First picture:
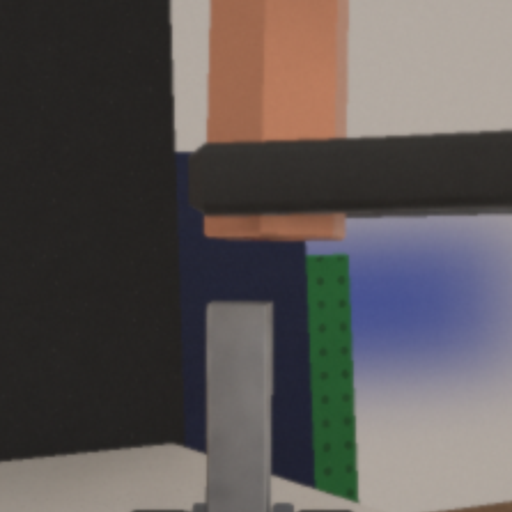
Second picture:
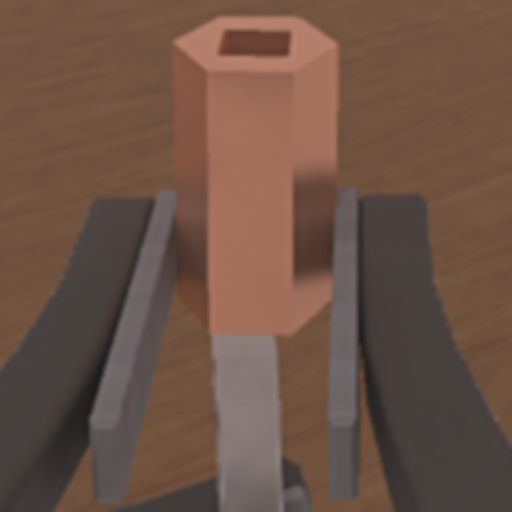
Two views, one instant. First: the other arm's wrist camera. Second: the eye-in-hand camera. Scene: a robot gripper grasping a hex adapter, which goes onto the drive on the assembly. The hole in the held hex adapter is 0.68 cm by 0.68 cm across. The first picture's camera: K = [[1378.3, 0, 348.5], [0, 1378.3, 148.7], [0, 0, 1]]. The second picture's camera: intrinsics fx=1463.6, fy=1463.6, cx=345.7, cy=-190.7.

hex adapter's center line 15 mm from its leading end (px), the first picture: (278, 98)
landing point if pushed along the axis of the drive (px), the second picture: (258, 358)
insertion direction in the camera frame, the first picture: [0.00, 1.00, -0.06]
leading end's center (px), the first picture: (276, 238)

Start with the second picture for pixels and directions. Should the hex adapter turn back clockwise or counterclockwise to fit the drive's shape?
counterclockwise

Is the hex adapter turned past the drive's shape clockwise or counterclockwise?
clockwise
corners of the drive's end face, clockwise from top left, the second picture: (210, 325), (271, 319), (277, 353), (214, 360)
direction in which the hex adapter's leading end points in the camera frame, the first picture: [-0.02, 1.00, -0.10]

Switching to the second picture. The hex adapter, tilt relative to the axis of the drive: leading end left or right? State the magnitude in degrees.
2.0° left

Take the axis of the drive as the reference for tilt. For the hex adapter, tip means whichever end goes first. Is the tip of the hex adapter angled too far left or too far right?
Too far left
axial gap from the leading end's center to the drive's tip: 0.0068 m
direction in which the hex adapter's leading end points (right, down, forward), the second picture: [-0.01, 0.97, 0.22]
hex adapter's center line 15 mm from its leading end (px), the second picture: (255, 158)

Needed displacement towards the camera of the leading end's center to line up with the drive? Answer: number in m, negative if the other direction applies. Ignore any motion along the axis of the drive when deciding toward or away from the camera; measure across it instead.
-0.0036
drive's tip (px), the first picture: (240, 303)
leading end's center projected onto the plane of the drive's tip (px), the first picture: (275, 302)
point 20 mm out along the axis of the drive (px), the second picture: (236, 159)
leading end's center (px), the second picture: (255, 297)
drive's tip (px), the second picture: (243, 339)

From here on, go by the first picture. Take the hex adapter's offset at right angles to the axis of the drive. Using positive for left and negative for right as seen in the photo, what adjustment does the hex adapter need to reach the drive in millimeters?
+3.8 mm
